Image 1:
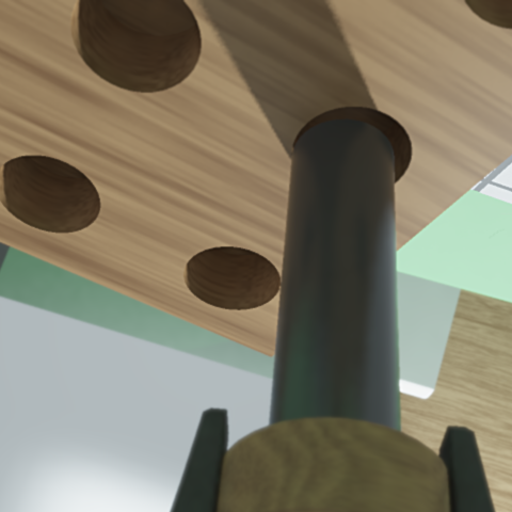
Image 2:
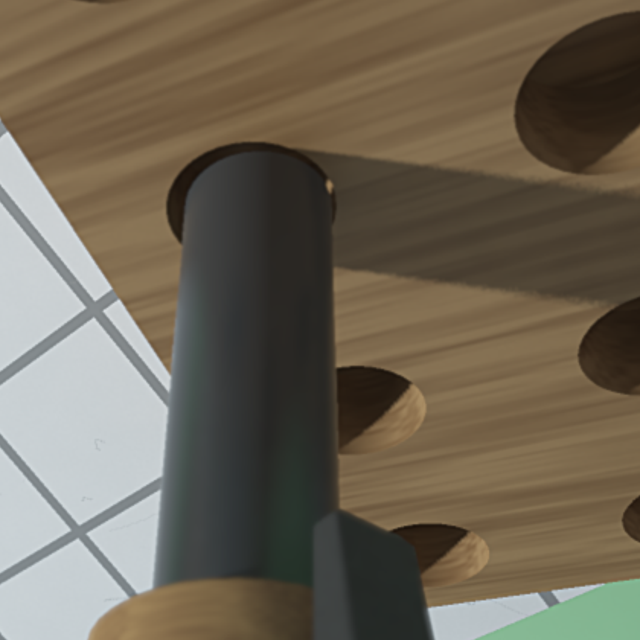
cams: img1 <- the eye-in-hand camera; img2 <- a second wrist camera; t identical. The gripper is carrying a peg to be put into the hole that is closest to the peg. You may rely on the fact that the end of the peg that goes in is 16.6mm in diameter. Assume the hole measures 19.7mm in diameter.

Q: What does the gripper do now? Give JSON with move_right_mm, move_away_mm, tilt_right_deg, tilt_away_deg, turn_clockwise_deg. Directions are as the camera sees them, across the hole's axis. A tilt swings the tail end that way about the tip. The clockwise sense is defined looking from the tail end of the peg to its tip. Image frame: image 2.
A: {"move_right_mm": -0.9, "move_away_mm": 1.2, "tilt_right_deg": 0, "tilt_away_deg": 0, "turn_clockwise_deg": 0}
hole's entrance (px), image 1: (351, 155)
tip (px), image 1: (342, 159)
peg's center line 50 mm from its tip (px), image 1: (334, 423)
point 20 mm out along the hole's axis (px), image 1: (349, 243)
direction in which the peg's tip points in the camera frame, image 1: [0.11, -0.79, 0.60]
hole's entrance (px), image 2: (250, 210)
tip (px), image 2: (257, 210)
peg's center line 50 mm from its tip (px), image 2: (246, 586)
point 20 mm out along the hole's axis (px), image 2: (245, 336)
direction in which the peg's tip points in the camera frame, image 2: [0.11, -0.79, 0.60]
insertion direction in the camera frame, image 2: [0.11, -0.79, 0.60]
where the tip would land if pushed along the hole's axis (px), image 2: (258, 202)
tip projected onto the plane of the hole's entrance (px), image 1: (342, 154)
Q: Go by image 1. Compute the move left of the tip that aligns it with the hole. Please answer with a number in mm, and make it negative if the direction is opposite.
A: -1.5
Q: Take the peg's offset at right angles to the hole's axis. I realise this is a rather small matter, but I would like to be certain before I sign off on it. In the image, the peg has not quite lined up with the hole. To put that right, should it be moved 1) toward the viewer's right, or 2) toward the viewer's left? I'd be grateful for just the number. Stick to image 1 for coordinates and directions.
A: 1
